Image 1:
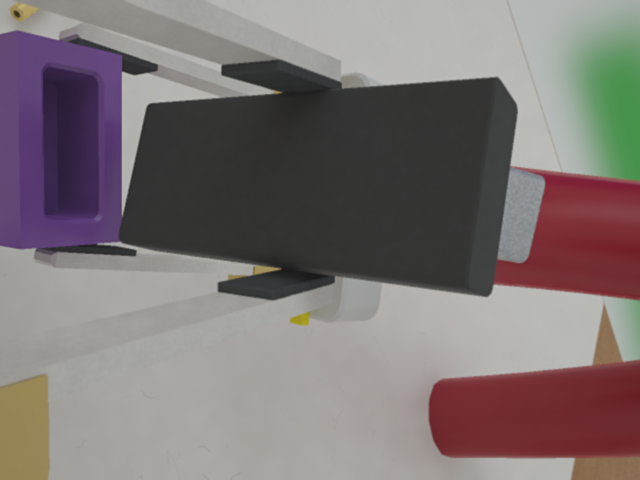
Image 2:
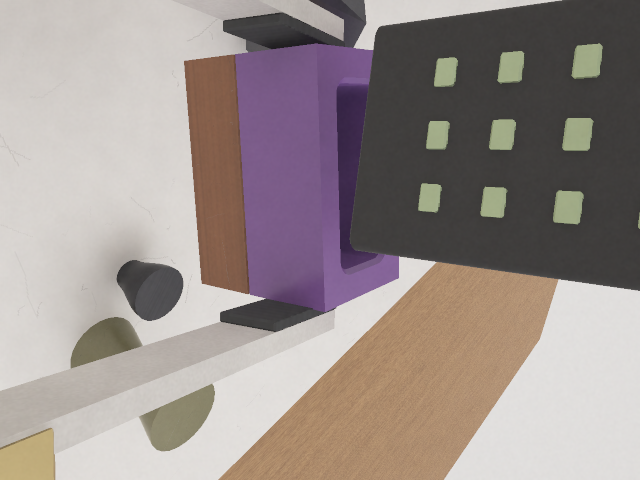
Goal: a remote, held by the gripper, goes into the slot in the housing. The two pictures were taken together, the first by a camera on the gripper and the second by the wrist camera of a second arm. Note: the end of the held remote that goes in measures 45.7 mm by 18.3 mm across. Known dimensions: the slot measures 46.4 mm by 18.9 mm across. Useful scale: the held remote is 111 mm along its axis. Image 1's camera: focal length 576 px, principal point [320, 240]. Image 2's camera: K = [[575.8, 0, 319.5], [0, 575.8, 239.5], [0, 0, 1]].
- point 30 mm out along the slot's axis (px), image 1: [136, 145]
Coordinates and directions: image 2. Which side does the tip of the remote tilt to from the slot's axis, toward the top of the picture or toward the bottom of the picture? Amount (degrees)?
0°
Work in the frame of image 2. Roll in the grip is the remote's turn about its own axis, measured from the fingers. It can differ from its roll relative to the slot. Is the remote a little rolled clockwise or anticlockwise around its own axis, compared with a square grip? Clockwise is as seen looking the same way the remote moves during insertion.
clockwise
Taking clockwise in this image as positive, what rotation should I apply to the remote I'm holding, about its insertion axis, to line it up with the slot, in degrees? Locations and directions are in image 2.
-15°
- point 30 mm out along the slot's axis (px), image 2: [474, 182]
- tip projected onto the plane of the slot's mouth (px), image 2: [321, 144]
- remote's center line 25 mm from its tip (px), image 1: [209, 180]
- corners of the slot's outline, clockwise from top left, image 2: [339, 82], [382, 84], [383, 256], [343, 272]
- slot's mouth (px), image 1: [74, 146]
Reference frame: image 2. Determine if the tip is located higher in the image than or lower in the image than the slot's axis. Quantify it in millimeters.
7 mm higher
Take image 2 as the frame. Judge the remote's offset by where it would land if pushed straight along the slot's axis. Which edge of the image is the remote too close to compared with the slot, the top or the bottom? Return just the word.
top
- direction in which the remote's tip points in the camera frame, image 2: [-0.78, -0.11, 0.61]
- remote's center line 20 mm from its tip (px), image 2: [473, 145]
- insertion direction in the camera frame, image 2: [-0.78, -0.11, 0.61]
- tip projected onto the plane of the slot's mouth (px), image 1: [120, 177]
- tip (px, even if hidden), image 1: [154, 178]
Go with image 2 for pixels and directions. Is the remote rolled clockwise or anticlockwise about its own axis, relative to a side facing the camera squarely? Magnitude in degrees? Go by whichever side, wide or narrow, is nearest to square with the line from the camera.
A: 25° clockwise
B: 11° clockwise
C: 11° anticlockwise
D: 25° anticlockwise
B
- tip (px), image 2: [384, 144]
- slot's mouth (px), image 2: [363, 176]
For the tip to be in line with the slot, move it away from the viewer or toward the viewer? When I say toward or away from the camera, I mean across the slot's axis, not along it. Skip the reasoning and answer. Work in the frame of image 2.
away
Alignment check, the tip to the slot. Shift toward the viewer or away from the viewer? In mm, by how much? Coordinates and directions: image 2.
18 mm away
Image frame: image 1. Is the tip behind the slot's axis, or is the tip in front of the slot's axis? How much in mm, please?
17 mm behind
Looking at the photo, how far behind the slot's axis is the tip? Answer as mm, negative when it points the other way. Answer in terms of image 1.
17
